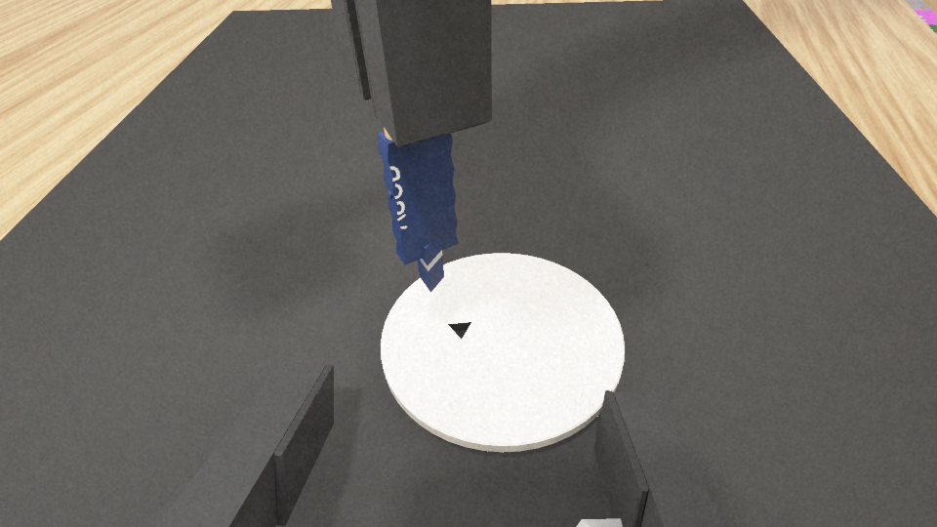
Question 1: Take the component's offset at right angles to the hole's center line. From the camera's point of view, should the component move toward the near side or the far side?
Toward the far side.
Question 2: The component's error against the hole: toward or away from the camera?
Toward
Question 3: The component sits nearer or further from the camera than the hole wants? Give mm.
Nearer, 3.2 mm.
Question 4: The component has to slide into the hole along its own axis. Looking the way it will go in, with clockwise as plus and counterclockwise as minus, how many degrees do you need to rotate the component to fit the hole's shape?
-6°
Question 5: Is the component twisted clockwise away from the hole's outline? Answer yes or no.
Yes
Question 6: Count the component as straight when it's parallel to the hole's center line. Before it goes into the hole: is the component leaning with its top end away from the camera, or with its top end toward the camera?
toward
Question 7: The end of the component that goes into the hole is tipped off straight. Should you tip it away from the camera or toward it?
toward
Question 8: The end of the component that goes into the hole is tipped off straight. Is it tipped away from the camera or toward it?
away
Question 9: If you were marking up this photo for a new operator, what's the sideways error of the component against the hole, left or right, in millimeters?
Left, 6.1 mm
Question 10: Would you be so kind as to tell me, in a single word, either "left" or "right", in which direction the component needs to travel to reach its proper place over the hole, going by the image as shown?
right
